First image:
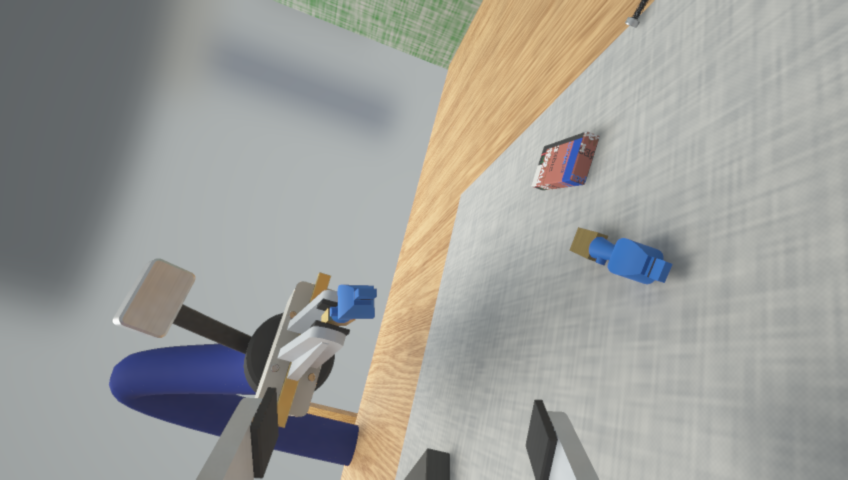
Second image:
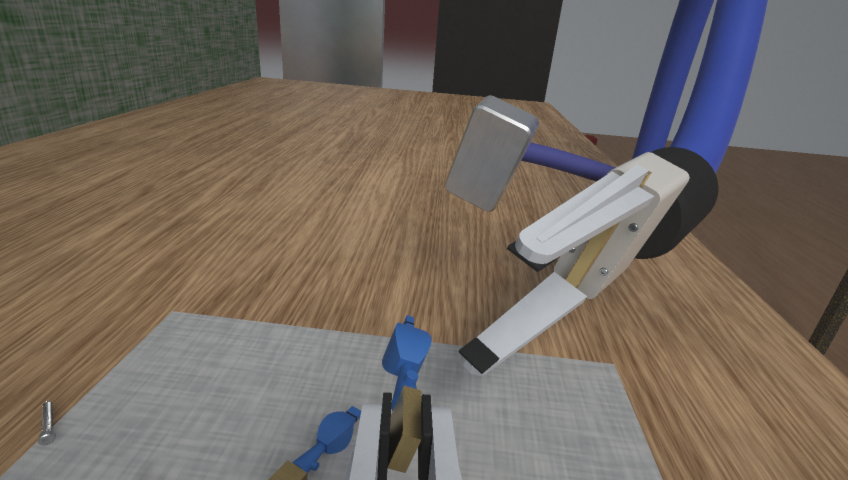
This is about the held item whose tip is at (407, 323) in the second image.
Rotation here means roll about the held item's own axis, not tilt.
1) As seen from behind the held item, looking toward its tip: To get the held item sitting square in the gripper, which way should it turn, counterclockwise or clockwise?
counterclockwise
